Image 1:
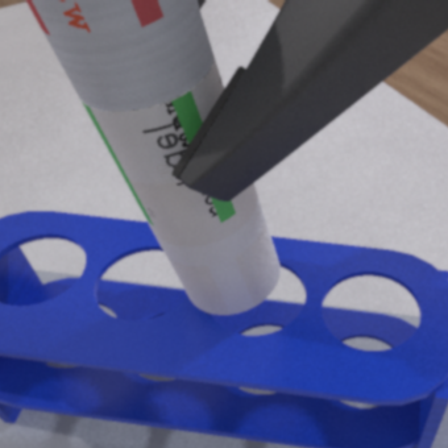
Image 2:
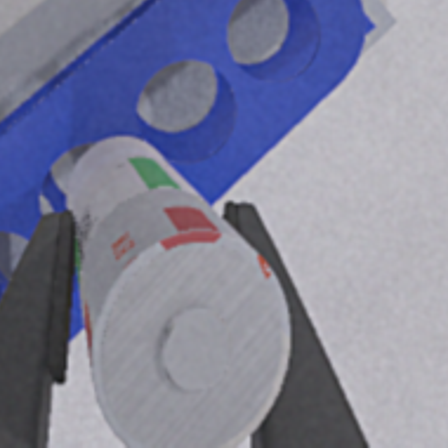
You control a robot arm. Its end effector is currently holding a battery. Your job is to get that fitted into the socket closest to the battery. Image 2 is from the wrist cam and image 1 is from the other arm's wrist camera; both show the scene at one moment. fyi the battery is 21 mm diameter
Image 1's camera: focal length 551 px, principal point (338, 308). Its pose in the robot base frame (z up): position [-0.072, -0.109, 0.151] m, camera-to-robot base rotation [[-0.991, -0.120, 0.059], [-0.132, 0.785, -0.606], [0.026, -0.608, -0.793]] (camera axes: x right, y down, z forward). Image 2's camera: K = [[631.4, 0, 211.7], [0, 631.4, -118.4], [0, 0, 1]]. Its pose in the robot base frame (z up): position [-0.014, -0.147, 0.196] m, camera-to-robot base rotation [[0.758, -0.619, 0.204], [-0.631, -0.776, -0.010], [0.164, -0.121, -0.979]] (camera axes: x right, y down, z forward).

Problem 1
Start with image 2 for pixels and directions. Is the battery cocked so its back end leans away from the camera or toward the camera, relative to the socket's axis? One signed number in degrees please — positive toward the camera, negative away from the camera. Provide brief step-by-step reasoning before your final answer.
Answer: Tip at (119, 190)
50 mm back along its center line: (161, 276)
If it were straight, that would be at (126, 329)
The difference has a component of 46.9 px toward the camera
At about 8.22 px/mm, that's 46.9 / 8.22 = 5.7 mm
Its back end leans asin(5.7 / 50) = 7° that way, so its tip points away from the camera
=> 7
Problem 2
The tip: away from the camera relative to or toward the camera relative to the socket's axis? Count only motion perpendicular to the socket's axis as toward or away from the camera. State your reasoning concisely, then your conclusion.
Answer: Image 2: tip at (119, 190), socket at (93, 196)
Image 1: tip at (233, 277), socket at (256, 294)
Let g be the gap along the axis, d the offset away from image 2's camera, and s the offset to the right in image 2
s ≈ 5.2 mm
In image 2 it looks -1.1 mm out along the axis: 0.33 g + 0.94 d - 0.05 s = -1.1
In image 1 it looks 4.5 mm out along the axis: 0.63 g + 0.41 d + 0.66 s = 4.5
Solving: g = 3.0 mm, d = -1.9 mm
=> toward
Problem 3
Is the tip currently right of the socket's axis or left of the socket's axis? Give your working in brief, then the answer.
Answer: Tip at (119, 190), socket at (93, 196)
Gap along the axis ≈ 3.0 mm
Pushed straight in, it lands at (118, 185)
Its miss has a component of 25.3 px right
Scale that way ≈ 4.84 px/mm
Offset = 25.3 / 4.84 = 5.2 mm
=> right
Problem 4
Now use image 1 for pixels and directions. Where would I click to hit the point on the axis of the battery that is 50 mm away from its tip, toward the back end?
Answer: (142, 63)
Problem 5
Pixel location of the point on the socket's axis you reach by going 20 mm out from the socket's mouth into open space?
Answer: (247, 230)
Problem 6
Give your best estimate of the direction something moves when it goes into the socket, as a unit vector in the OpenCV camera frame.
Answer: [-0.03, 0.61, 0.79]
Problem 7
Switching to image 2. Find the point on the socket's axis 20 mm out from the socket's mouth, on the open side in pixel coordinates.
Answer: (91, 238)
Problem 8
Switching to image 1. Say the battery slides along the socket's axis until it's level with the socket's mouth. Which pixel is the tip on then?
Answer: (235, 286)
